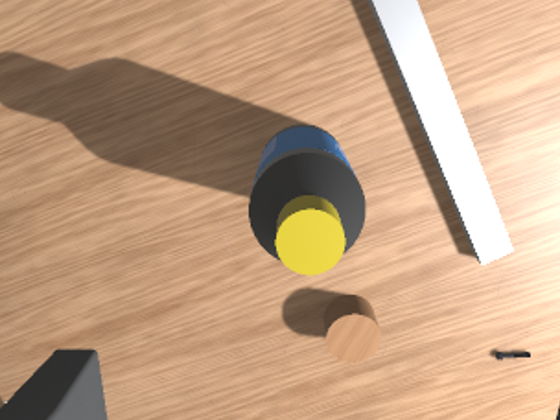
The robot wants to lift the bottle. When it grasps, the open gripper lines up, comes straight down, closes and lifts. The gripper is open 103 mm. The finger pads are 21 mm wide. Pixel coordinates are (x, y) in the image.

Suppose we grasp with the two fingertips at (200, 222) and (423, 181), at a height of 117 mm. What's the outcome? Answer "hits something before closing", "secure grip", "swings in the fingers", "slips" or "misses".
secure grip
